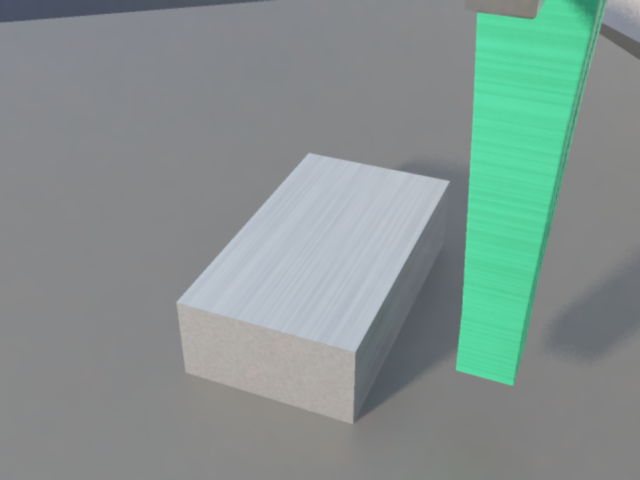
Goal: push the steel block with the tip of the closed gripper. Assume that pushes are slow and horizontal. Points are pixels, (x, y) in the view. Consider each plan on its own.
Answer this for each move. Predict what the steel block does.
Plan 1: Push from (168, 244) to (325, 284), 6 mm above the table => It slides along with almost no turn.
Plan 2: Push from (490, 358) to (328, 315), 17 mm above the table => It slides, and turns clockwise by about 20° (seen from above).
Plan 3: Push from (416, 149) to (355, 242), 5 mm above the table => It slides along with almost no turn.
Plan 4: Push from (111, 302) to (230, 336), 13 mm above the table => It slides, and turns counterclockwise by about 15° (seen from above).
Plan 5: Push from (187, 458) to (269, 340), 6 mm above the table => It slides along with almost no turn.
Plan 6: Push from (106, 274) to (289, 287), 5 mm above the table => It slides along with almost no turn.
